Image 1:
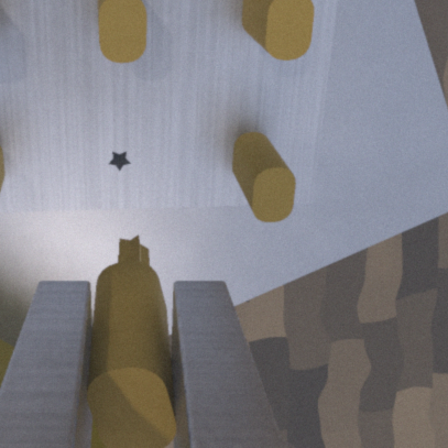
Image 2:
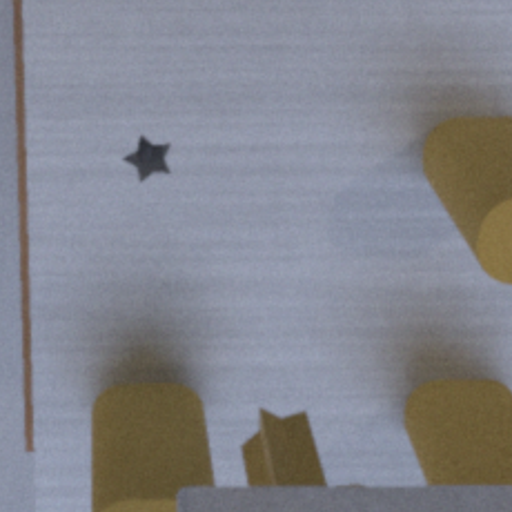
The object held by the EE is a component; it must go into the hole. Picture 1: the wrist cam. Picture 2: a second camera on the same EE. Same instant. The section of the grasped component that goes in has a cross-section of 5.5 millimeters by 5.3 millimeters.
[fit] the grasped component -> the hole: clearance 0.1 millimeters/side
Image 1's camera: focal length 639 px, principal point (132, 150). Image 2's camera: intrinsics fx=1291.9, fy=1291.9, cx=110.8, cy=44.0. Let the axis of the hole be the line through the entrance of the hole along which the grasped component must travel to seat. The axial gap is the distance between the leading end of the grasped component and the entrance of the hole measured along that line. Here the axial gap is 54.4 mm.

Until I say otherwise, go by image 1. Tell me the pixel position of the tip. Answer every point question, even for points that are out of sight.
(132, 247)
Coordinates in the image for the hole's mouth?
(119, 160)
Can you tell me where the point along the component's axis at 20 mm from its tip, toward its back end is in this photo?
(132, 322)
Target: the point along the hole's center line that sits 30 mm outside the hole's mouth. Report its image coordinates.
(125, 216)
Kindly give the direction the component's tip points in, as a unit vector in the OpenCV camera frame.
[0.00, -0.40, 0.92]
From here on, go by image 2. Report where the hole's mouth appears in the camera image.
(149, 158)
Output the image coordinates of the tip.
(279, 436)
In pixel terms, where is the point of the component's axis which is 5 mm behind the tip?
(288, 474)
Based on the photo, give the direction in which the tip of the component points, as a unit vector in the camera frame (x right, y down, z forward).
[0.00, -0.24, 0.97]
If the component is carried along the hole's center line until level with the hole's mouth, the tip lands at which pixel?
(212, 156)
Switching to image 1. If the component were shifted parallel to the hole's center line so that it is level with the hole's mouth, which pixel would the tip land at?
(118, 133)
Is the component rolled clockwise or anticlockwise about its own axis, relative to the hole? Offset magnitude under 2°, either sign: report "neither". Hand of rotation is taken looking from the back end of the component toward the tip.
anticlockwise
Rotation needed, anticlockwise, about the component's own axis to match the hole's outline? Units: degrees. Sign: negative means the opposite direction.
-13
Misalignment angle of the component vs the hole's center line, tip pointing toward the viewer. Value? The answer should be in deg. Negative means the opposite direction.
1
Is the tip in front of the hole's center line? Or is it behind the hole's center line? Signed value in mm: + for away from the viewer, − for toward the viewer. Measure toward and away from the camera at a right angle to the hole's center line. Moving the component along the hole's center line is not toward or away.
-7
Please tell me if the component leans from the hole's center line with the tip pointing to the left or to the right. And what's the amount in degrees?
4° right
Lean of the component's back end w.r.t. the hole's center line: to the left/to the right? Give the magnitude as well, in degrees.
4° left
